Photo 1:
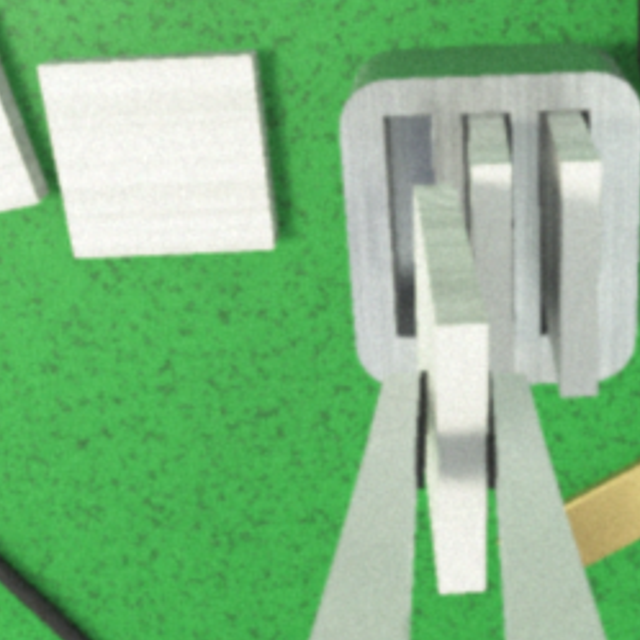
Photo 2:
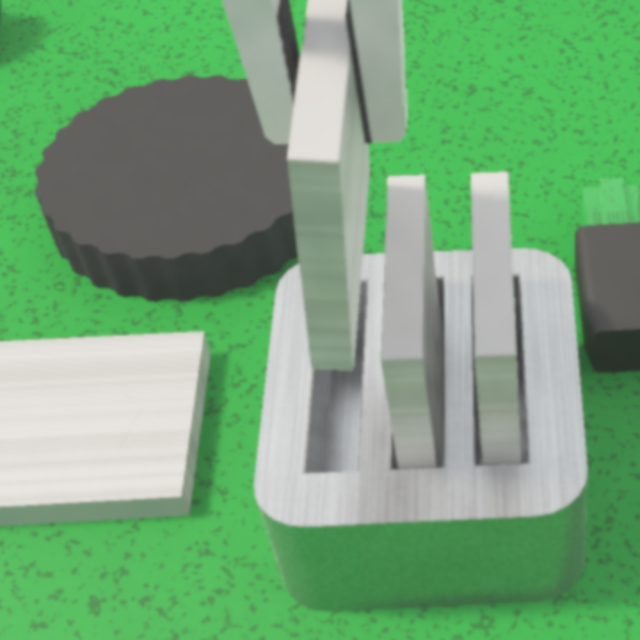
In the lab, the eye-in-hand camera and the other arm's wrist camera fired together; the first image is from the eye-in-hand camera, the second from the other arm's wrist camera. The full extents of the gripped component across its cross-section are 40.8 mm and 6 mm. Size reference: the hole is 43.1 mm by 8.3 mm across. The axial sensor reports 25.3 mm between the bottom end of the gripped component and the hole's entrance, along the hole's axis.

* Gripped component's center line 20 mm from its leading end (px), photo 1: [447, 375]
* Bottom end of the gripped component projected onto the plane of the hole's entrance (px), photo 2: [363, 376]
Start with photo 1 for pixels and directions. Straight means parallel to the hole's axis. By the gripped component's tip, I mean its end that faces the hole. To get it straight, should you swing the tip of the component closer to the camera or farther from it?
farther
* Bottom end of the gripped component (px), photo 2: [341, 264]
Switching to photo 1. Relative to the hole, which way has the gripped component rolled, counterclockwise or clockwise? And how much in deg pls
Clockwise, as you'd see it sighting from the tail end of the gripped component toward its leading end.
1 degree clockwise
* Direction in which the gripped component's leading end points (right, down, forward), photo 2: [-0.10, 0.54, 0.84]
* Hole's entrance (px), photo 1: [413, 232]
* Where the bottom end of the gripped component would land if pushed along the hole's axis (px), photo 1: [437, 239]
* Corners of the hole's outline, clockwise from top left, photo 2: [320, 281], [367, 280], [357, 470], [304, 472]
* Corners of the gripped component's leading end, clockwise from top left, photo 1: [413, 184], [454, 183], [455, 407], [419, 409]
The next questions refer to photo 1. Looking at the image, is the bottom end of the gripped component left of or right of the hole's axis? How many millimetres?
4.5 mm right
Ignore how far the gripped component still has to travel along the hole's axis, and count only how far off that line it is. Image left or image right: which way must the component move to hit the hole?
Image left
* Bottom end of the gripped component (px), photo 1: [435, 302]
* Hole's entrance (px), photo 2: [337, 370]
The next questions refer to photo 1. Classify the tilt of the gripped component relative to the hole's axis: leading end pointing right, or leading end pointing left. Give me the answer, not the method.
Left
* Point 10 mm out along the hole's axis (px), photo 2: [328, 328]
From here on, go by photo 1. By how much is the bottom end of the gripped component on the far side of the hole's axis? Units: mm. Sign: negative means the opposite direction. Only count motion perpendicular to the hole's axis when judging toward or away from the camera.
+1.2
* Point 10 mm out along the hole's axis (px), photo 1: [411, 254]
